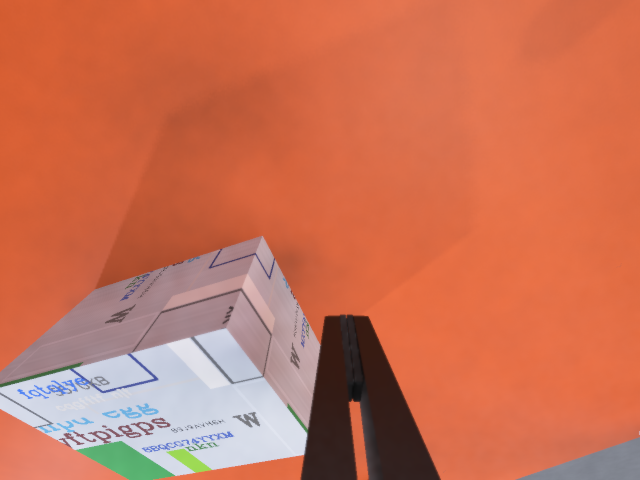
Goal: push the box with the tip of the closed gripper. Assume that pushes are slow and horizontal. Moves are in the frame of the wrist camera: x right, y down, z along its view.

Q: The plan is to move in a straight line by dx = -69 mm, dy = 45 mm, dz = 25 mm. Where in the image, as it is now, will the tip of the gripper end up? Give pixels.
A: (194, 400)

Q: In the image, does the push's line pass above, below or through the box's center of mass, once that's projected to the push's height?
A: Through it

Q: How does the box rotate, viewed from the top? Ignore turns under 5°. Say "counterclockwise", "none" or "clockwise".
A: none
